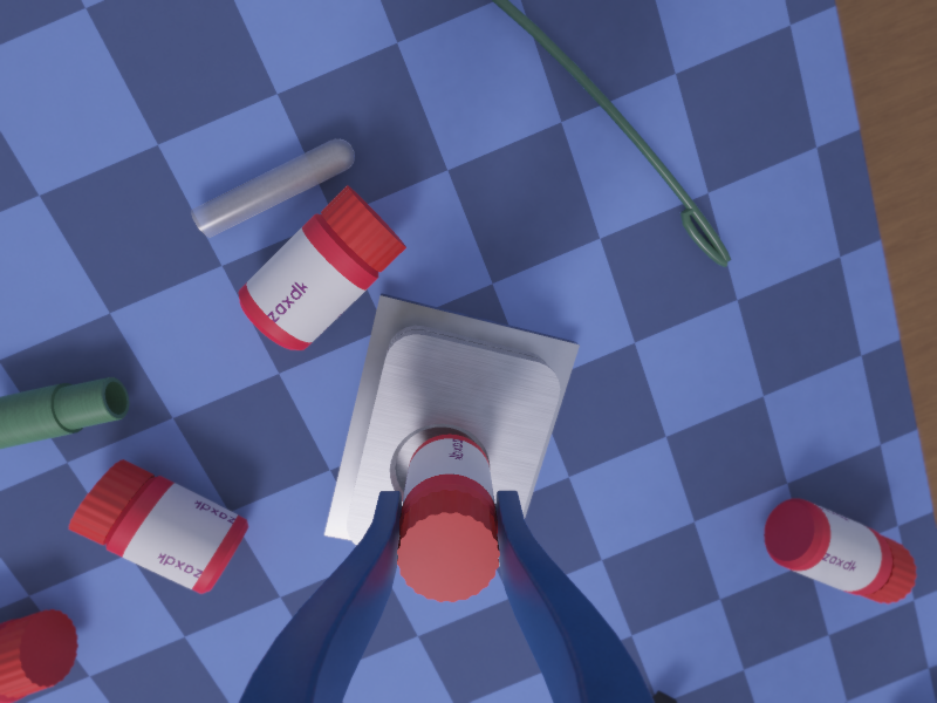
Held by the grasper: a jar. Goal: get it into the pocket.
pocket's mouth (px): (440, 470)
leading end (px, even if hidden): (449, 469)
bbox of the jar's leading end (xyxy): [414, 437, 483, 500]
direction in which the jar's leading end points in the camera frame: [-0.03, -0.25, 0.97]
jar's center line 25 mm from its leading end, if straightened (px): (453, 505)
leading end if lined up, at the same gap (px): (440, 473)
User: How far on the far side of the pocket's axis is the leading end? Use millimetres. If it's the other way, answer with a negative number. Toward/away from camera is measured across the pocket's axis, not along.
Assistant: -1.3
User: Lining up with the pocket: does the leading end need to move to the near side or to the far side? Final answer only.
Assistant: far side
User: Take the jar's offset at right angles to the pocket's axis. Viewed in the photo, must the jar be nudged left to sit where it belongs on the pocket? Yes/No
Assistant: Yes
